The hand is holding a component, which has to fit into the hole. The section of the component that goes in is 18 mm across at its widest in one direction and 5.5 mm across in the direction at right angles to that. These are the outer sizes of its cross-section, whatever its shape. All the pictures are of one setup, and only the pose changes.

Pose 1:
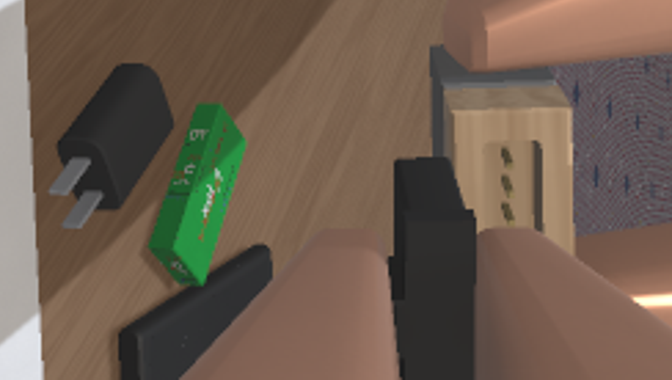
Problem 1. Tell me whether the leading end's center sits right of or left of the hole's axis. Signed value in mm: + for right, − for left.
-9.2

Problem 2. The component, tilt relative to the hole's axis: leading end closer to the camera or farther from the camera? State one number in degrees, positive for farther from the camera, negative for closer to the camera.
-3
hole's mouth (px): (513, 229)
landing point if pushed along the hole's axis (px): (414, 212)

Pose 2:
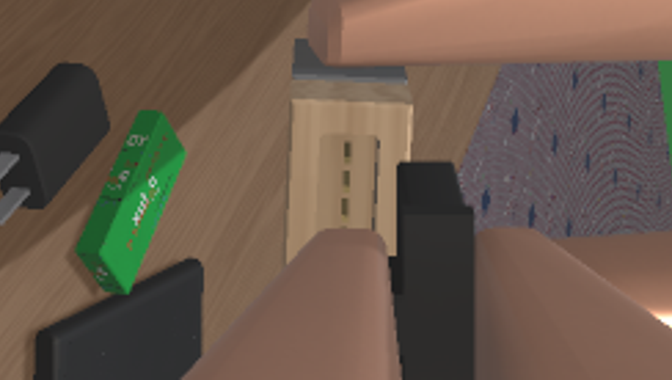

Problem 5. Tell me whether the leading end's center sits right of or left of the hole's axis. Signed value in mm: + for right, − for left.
7.5

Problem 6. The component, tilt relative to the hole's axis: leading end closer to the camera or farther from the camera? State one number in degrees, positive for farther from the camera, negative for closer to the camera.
0
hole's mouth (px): (345, 225)
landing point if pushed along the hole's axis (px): (420, 225)

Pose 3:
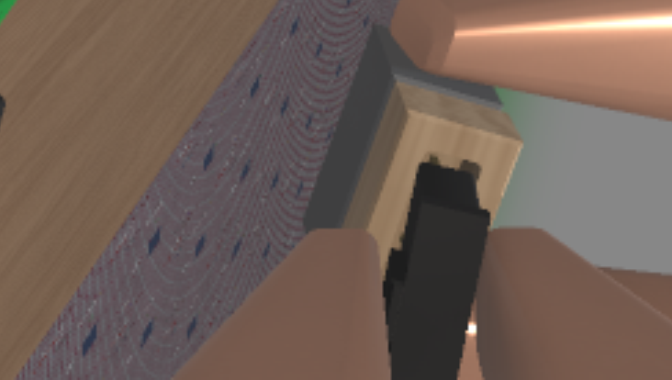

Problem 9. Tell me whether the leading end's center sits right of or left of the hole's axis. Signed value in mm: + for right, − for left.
-0.1

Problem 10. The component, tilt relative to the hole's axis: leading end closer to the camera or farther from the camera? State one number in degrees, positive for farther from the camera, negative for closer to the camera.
13
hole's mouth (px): (423, 241)
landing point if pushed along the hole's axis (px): (421, 240)

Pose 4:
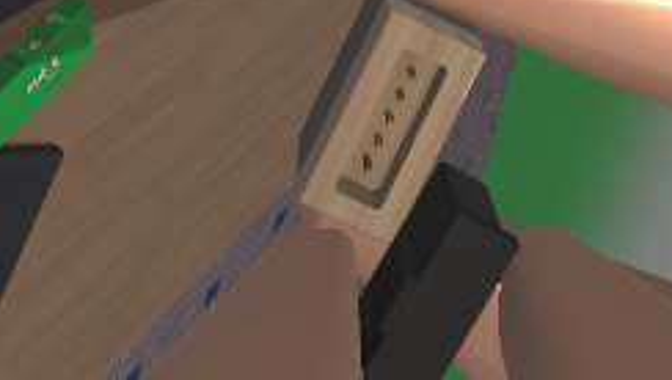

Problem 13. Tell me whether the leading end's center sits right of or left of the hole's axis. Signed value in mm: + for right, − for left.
0.7

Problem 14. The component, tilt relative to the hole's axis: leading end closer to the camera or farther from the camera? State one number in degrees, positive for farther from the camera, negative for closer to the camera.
0
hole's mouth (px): (391, 129)
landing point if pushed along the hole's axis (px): (401, 155)

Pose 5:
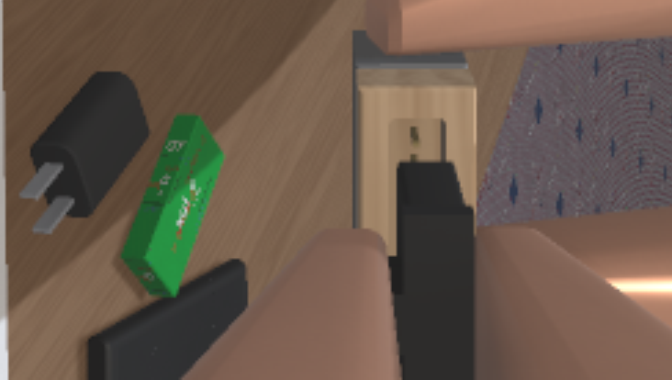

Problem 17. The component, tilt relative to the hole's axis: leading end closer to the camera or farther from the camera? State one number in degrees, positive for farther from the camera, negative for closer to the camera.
0
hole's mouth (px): (417, 206)
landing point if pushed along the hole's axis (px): (417, 206)

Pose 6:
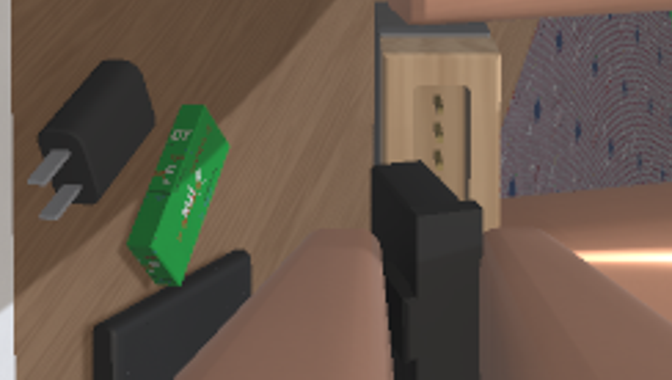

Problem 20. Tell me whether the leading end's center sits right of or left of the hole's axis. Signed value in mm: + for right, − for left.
-5.9
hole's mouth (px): (441, 172)
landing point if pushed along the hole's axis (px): (389, 203)

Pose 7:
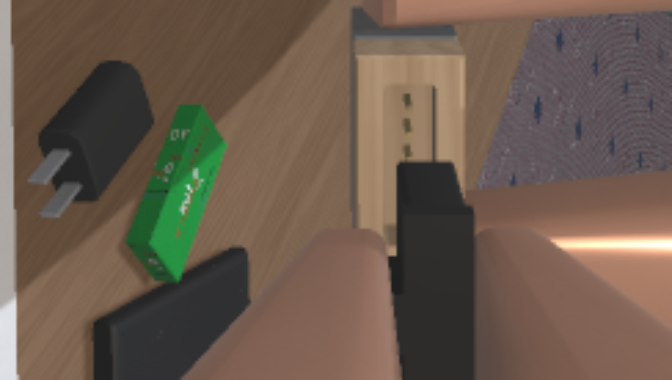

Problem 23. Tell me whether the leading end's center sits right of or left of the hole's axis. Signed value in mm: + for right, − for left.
0.0

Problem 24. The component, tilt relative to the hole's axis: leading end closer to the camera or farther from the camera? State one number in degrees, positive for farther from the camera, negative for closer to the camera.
0
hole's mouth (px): (409, 165)
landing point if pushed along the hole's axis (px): (409, 165)

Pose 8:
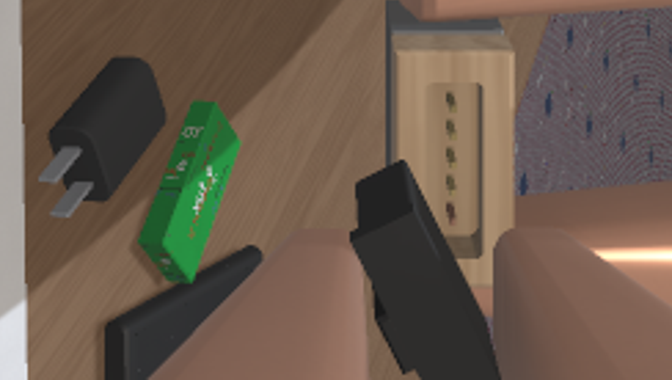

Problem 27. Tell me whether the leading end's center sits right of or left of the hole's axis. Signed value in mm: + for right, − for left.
-4.9

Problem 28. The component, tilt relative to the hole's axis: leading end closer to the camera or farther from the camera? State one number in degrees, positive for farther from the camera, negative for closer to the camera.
0
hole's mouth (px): (454, 171)
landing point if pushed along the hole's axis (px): (413, 207)
